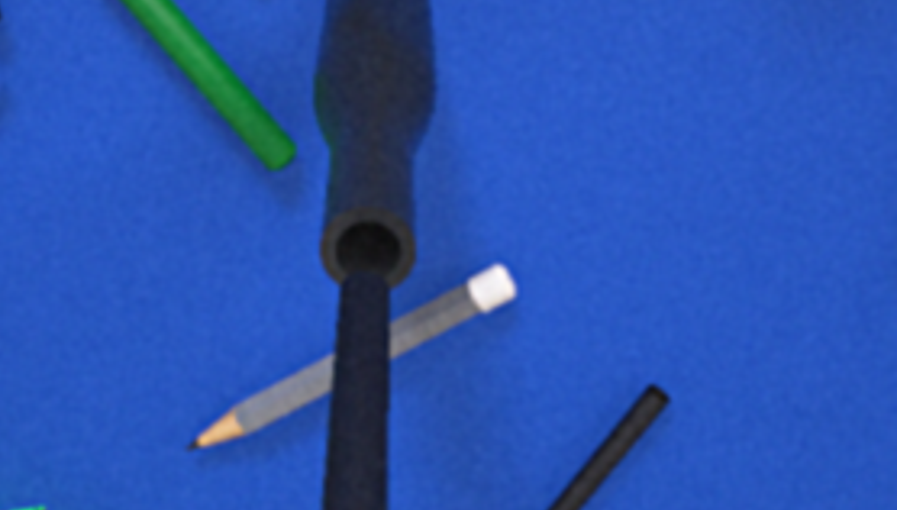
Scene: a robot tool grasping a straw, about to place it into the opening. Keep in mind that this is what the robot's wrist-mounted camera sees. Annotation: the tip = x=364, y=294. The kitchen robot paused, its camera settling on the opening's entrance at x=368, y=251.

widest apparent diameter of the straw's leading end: 52 px
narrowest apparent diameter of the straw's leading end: 46 px
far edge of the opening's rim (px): x=366, y=281

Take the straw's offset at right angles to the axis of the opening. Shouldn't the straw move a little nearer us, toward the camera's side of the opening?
Yes

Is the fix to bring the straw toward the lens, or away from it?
Toward the lens, 0.9 mm.
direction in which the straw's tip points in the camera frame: [0.01, -0.53, 0.85]
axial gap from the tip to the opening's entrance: 0.0105 m
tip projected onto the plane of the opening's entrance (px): x=366, y=257
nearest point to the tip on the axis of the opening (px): x=366, y=288
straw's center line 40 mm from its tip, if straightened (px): x=356, y=480
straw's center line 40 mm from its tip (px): x=355, y=483
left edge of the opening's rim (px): x=334, y=250
